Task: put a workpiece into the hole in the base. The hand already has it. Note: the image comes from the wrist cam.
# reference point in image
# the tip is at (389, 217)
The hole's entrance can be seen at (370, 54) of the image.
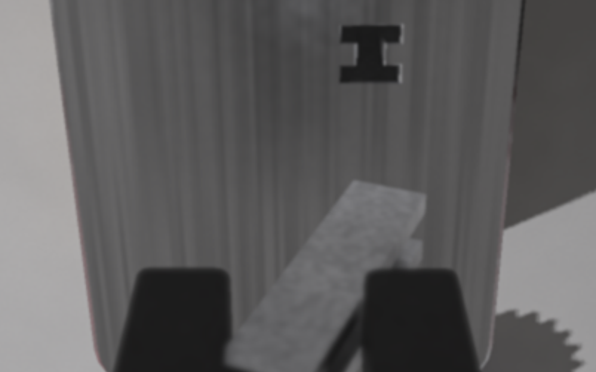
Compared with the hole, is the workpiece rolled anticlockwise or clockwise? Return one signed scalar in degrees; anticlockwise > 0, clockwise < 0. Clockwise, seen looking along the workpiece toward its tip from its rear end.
-0.8

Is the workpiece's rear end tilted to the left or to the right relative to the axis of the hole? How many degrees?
left, 22.6°

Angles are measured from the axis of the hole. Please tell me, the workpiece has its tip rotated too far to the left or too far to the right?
Too far to the right.

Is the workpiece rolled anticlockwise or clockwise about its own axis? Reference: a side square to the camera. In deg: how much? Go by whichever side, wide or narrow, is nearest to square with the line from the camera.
anticlockwise, 26.0°

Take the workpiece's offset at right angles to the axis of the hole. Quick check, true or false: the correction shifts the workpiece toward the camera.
True

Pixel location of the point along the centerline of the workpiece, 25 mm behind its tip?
(294, 361)

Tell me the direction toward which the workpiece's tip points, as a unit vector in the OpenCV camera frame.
[0.39, -0.46, 0.79]

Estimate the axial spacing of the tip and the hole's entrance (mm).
35.4 mm

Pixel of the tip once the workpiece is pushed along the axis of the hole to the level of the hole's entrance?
(369, 83)
